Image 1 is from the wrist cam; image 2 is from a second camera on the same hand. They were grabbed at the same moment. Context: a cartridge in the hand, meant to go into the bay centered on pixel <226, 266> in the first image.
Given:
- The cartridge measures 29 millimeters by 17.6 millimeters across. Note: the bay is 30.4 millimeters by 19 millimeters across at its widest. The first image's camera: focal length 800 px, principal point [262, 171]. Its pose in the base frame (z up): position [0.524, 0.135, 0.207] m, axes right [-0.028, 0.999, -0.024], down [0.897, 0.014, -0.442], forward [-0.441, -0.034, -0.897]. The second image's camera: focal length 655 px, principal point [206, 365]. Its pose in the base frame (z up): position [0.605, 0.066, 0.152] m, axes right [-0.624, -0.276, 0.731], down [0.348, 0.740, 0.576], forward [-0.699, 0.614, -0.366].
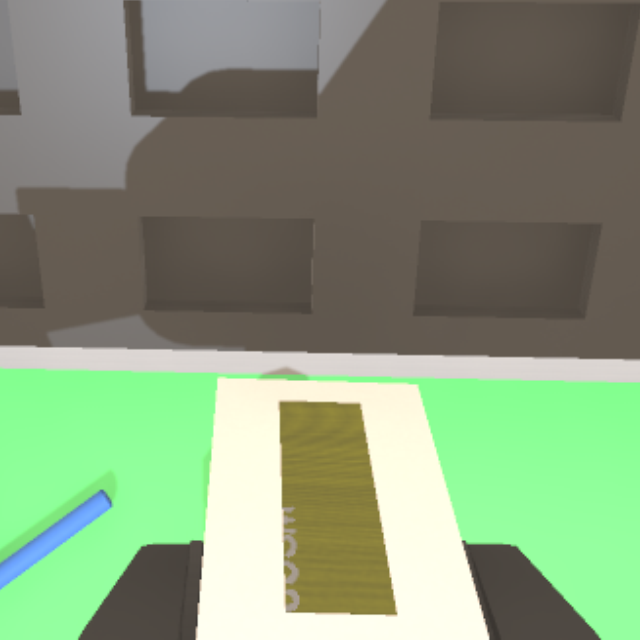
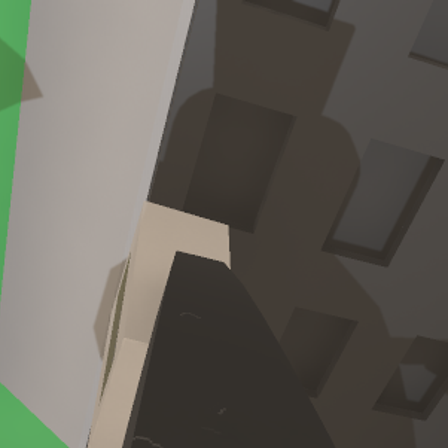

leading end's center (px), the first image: [313, 427]
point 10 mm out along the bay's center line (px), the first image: [221, 295]
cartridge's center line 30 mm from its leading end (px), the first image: [329, 604]
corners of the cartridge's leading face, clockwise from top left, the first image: [217, 376], [416, 382], [403, 476], [215, 470]
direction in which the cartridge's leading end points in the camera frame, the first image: [0.00, -0.39, 0.92]
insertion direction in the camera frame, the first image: [0.04, -0.38, 0.92]
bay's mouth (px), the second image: [236, 168]
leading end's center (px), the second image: [166, 270]
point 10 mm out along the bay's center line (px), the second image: [238, 186]
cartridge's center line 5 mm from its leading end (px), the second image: [165, 283]
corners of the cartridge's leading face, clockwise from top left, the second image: [144, 199], [228, 224], [186, 330], [111, 311]
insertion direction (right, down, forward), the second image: [-0.01, -0.64, 0.77]
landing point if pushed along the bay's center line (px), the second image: [170, 211]
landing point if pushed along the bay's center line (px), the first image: [310, 326]
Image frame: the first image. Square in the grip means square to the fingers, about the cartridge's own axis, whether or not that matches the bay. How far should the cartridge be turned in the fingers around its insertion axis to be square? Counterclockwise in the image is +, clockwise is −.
2°
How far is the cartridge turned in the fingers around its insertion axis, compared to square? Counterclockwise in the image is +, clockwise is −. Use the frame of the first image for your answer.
-2°
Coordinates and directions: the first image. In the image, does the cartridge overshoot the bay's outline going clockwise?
Yes.
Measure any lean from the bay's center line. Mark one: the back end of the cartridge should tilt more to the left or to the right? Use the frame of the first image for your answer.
left
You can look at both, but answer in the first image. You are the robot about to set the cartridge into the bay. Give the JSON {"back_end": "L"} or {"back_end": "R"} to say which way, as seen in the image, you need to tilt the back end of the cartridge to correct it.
{"back_end": "L"}
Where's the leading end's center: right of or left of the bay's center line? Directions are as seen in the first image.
right
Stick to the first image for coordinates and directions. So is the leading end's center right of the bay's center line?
yes
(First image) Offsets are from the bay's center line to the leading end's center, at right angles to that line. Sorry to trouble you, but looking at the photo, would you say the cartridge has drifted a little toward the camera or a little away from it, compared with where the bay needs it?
away
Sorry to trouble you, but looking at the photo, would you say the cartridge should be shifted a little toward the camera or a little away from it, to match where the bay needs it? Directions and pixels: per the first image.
toward
